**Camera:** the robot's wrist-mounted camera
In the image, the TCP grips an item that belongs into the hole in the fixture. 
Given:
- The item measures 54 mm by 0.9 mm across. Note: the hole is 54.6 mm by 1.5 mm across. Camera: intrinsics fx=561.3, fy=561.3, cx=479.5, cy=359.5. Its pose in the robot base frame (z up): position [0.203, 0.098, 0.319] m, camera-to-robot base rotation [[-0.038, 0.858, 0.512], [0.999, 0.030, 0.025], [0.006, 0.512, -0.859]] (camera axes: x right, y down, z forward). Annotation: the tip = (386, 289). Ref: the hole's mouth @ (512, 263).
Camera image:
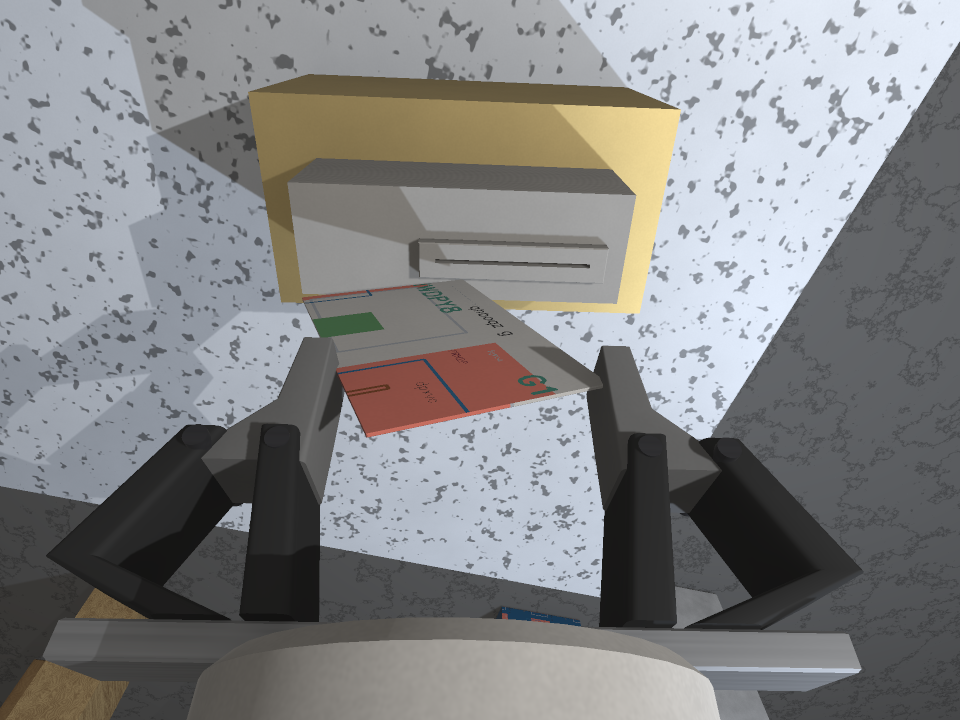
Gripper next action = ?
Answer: Tilt the item's tail end 22° left and 9° away from the camera, pivoting on its tip. Shift the item 41.8 mm right and 7.7 mm towards the camera. Then slide it straight in.
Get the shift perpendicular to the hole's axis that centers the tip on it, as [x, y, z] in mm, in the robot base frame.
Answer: [-4.4, 42.3, 0.0]
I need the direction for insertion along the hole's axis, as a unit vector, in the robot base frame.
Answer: [0.00, 0.00, -1.00]
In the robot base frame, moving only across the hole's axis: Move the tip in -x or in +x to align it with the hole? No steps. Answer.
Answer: -x
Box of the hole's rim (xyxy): [437, 259, 587, 268]
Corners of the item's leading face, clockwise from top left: (306, 296), (458, 279), (458, 282), (306, 299)
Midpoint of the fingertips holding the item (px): (467, 368)
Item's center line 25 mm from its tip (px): (409, 313)
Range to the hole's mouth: 20.0 cm
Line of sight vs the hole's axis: 21°
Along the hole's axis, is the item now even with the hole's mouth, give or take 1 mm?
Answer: No
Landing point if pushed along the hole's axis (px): (392, 271)
